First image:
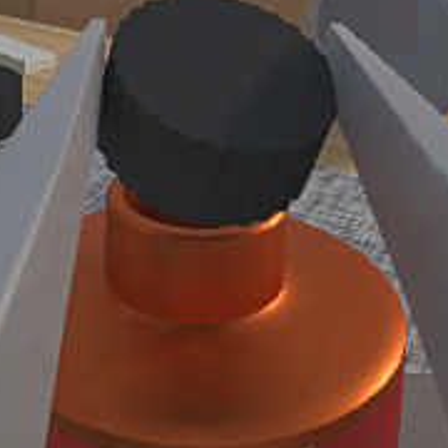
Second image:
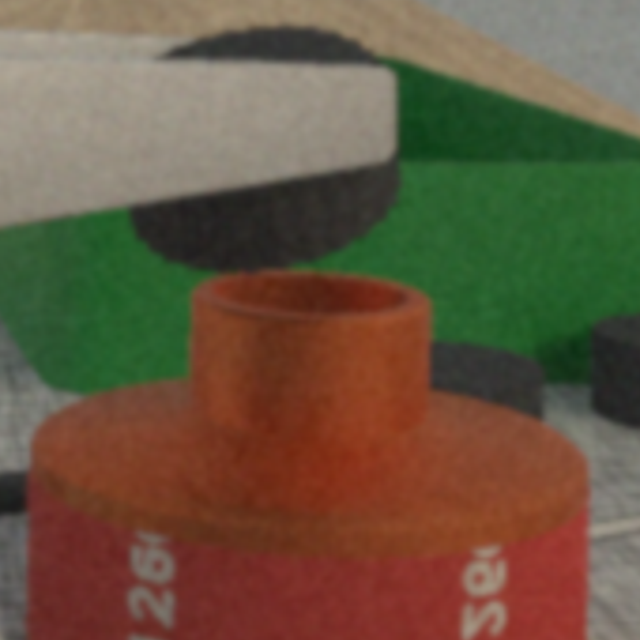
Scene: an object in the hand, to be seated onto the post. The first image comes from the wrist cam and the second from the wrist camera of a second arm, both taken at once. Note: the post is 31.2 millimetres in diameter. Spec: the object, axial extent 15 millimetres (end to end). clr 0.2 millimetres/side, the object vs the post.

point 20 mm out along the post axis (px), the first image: (200, 79)
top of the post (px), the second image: (310, 293)
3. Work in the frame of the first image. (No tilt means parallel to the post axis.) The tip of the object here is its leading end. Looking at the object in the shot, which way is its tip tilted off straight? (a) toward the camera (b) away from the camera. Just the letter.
b
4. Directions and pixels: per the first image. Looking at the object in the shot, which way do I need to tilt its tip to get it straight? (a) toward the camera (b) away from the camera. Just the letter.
a
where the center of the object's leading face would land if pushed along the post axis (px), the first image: (200, 214)
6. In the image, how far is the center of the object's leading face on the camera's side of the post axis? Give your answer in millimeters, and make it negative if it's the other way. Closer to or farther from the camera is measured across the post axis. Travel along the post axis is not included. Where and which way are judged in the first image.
7.9
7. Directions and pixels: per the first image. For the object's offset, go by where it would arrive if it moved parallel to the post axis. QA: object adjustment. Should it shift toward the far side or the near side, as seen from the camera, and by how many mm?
Far side, 7.9 mm
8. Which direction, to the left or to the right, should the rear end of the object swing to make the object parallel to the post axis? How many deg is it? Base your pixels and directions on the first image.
left, 12.6°
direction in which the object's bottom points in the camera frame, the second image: [0.19, 0.92, 0.34]
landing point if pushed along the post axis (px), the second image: (262, 299)
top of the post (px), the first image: (197, 191)
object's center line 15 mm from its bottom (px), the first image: (226, 67)
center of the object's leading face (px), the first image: (202, 137)
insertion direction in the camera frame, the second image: [-0.02, 1.00, -0.02]
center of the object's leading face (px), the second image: (264, 195)
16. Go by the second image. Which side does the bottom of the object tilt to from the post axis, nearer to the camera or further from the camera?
further
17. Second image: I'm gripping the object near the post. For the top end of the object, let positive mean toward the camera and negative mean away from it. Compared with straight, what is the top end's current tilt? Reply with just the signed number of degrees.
22.7
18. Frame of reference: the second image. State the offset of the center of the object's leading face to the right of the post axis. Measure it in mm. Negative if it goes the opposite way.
-6.2
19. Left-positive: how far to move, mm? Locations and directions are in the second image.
-6.2 mm
